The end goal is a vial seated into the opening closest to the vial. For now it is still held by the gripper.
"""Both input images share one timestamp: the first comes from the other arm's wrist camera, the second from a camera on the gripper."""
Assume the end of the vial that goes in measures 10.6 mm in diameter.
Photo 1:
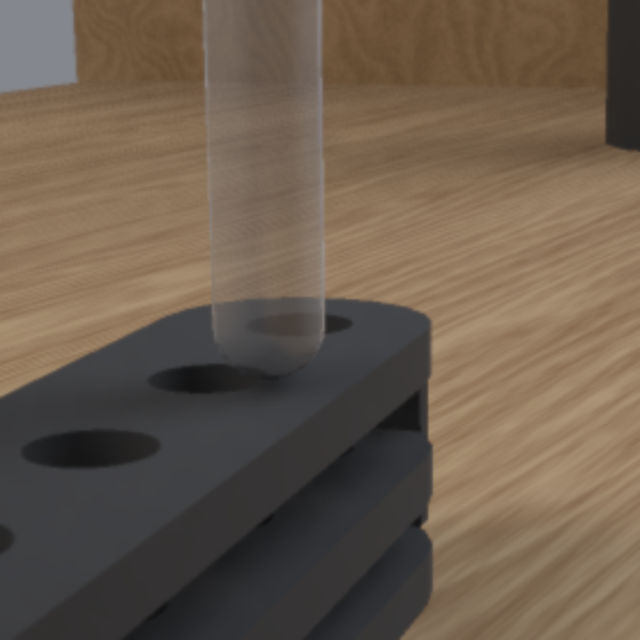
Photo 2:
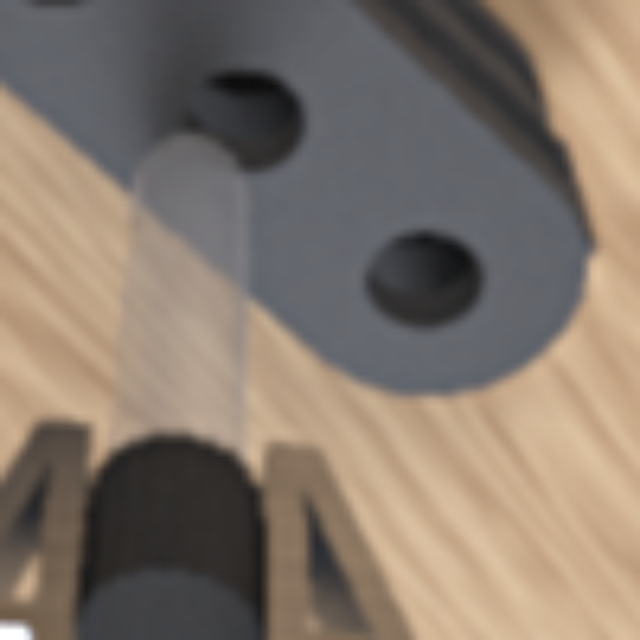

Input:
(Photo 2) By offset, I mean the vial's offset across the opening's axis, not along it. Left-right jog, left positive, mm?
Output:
-5 mm
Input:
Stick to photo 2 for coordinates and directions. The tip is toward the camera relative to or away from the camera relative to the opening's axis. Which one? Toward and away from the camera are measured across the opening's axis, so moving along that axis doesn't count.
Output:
Away
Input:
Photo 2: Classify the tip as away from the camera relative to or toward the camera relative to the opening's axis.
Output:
Away
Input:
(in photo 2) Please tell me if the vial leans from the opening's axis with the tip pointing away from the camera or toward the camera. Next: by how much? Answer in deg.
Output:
0°
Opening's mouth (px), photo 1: [208, 378]
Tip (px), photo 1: [270, 377]
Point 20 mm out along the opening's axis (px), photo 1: [201, 172]
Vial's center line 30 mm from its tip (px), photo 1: [262, 56]
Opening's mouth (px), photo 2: [245, 121]
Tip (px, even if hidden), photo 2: [190, 160]
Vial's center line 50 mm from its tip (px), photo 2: [172, 553]
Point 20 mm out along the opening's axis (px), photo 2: [245, 247]
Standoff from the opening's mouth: 0.001 m
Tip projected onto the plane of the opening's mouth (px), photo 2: [190, 156]
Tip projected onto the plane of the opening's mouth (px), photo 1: [270, 384]
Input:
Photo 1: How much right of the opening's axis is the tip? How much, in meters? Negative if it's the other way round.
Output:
0.006
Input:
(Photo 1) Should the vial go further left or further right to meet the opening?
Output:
left
